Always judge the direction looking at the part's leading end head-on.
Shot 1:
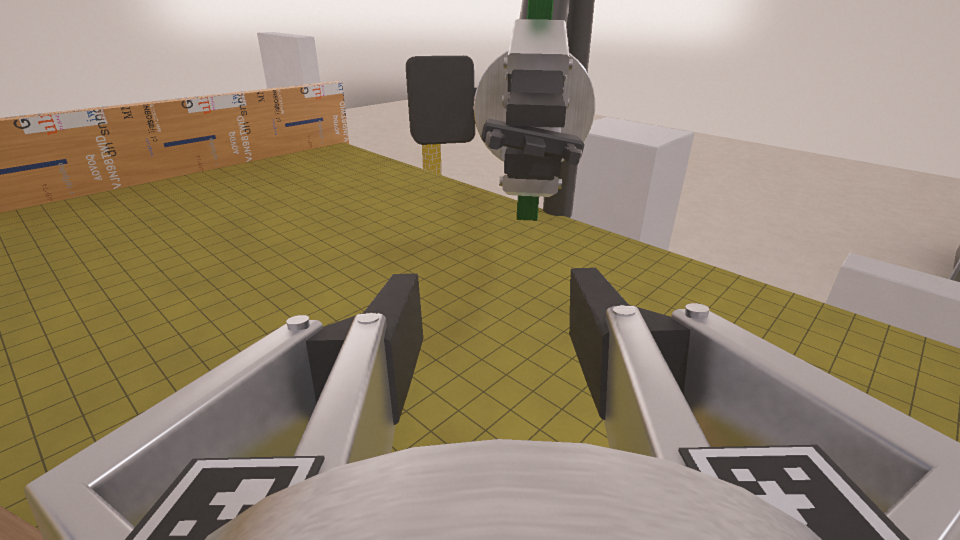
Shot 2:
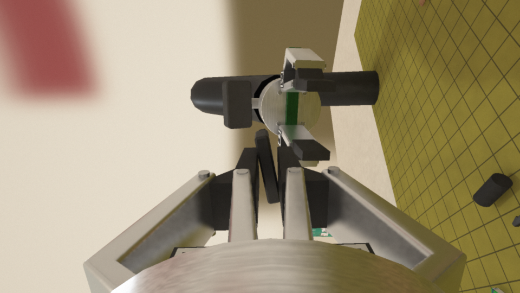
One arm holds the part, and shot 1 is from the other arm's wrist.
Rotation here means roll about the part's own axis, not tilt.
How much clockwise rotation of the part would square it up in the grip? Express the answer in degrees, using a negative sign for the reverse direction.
-9
